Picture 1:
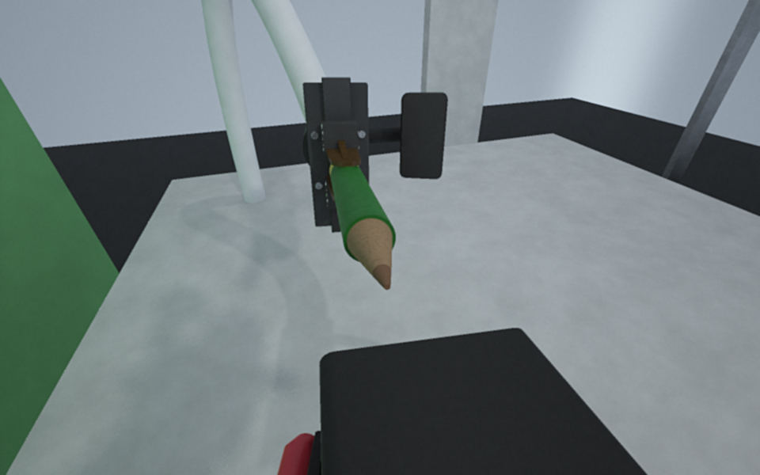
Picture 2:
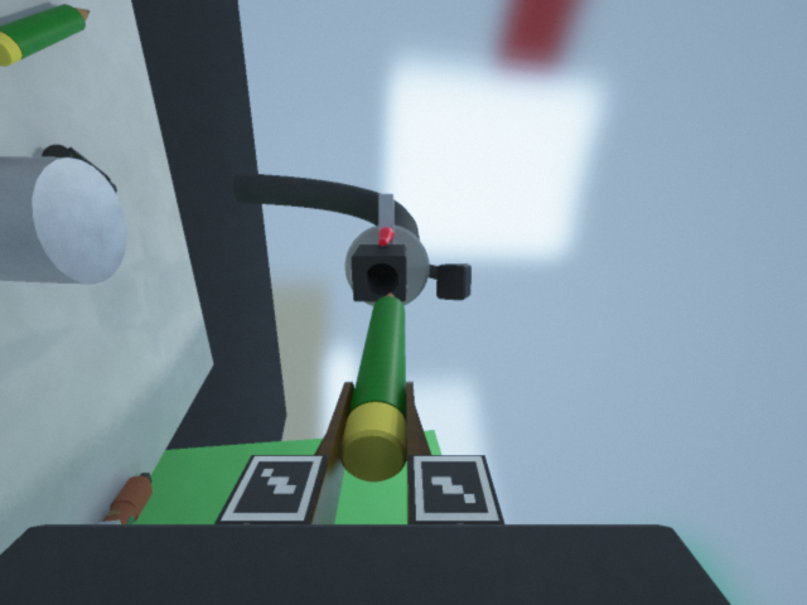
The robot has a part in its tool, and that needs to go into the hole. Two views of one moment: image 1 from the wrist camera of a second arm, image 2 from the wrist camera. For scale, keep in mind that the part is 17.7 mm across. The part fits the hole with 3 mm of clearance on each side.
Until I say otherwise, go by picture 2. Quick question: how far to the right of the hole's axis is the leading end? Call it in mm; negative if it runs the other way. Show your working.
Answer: Leading end at [390, 294], hole at [382, 279]
Gap along the axis ≈ 29.5 mm
Pushed straight in, it lands at [392, 280]
Its miss has a component of 10.1 px to the right
Scale that way ≈ 1.42 px/mm
Offset = 10.1 / 1.42 = 7.1 mm
So: 7.1
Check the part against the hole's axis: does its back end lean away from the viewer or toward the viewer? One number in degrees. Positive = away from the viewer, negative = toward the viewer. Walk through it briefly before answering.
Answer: If it were straight, the part would be seen about 19° from end-on
It's seen about 19° from end-on
Its back end leans 19 - 19 = 0°
So: 0
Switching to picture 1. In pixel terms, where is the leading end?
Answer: [387, 287]
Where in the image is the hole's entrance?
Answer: [422, 408]
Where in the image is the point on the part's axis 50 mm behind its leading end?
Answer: [361, 217]
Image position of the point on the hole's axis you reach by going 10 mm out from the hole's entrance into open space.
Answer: [407, 366]
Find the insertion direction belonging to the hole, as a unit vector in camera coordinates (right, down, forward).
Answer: [0.18, 0.41, -0.89]
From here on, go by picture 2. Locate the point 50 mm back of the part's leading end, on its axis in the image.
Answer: [387, 328]
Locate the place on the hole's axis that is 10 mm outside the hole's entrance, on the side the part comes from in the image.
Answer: [381, 283]
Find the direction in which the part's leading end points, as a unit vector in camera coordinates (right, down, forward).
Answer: [0.00, -0.35, 0.94]
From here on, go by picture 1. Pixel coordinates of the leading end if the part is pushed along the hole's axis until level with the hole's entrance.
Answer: [421, 380]
